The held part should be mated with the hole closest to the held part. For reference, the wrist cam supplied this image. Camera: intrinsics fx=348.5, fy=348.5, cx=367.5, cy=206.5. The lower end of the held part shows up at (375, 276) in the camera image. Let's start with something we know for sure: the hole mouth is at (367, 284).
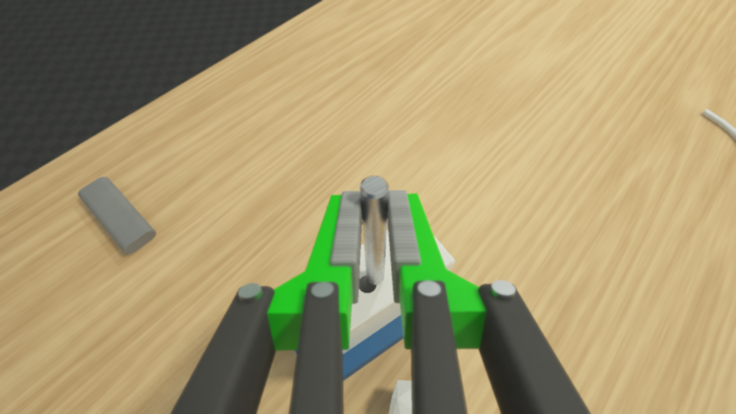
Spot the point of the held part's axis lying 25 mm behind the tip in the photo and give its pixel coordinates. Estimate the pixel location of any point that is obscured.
(375, 256)
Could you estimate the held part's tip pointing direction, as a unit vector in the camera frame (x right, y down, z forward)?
[0.02, 0.53, 0.85]
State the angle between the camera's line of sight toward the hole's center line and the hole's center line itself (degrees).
19.3
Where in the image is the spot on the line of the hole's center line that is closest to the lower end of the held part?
(367, 282)
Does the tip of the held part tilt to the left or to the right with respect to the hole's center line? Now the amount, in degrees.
0.1 degrees left
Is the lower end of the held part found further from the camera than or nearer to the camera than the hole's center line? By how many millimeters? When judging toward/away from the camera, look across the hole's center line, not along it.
3.0 mm further
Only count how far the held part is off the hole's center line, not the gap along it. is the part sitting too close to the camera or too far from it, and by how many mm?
too far from the camera, 3.0 mm
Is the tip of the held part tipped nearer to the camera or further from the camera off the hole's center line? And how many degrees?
0.2 degrees nearer
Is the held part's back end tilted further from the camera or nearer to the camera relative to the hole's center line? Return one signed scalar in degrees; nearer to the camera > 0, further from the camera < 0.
-0.2
